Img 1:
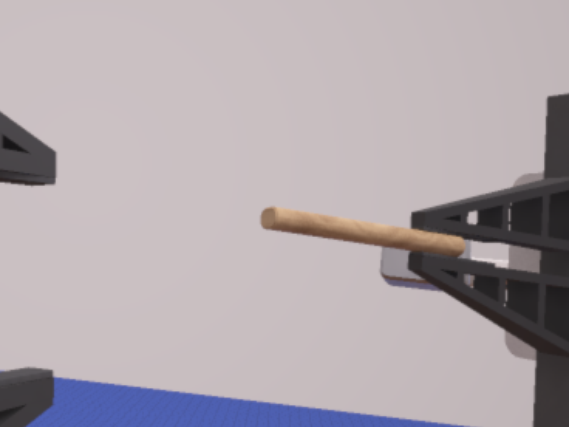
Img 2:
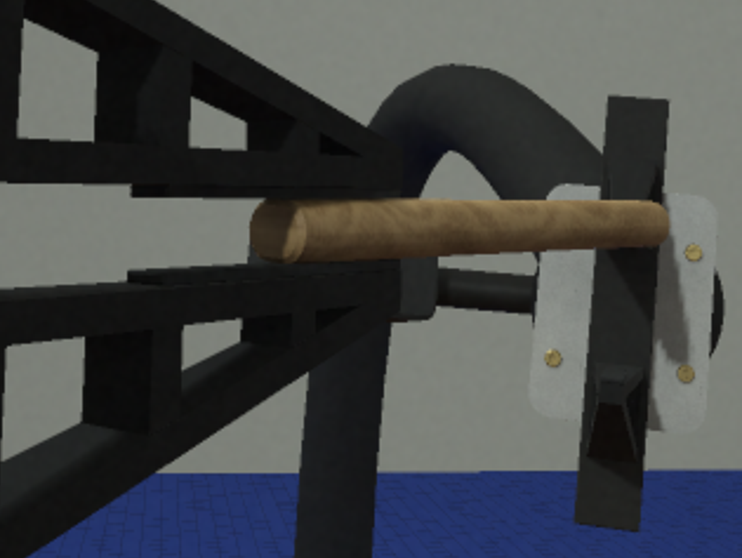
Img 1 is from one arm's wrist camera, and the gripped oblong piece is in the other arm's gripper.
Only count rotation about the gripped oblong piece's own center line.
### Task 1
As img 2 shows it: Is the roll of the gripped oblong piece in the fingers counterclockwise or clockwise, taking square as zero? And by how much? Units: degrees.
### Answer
clockwise, 4°

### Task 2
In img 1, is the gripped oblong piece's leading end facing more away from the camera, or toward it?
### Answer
toward

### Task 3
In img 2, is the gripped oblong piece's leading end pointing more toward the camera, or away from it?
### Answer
away
